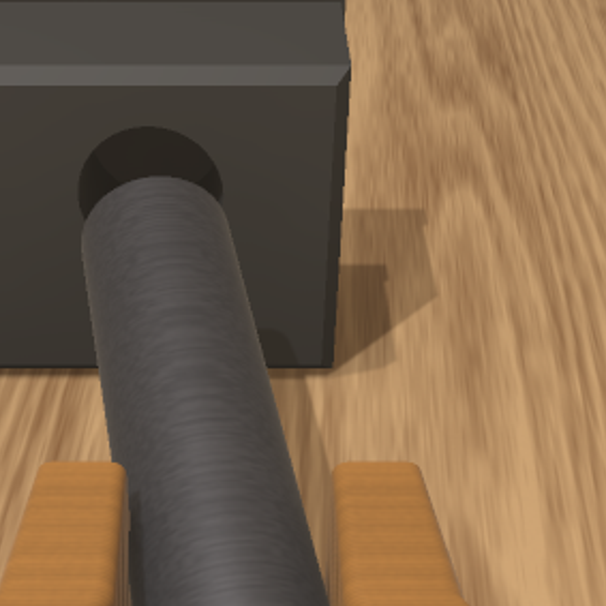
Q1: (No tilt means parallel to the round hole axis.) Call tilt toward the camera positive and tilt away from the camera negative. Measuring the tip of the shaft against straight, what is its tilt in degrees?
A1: +5.9°
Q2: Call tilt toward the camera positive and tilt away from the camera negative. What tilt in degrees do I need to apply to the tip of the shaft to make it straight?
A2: -5.9°
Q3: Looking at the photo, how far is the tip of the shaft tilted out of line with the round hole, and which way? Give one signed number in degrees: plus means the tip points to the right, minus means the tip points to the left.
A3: -9.7°
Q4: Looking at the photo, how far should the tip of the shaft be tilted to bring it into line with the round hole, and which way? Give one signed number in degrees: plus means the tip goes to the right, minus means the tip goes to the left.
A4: 9.7°
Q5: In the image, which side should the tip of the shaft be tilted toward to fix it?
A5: Right
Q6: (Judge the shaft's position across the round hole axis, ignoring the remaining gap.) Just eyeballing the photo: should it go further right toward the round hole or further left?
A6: It should go further left.
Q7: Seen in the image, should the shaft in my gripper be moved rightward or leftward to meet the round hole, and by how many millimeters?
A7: Leftward, 1.2 mm
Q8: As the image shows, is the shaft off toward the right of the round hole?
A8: Yes
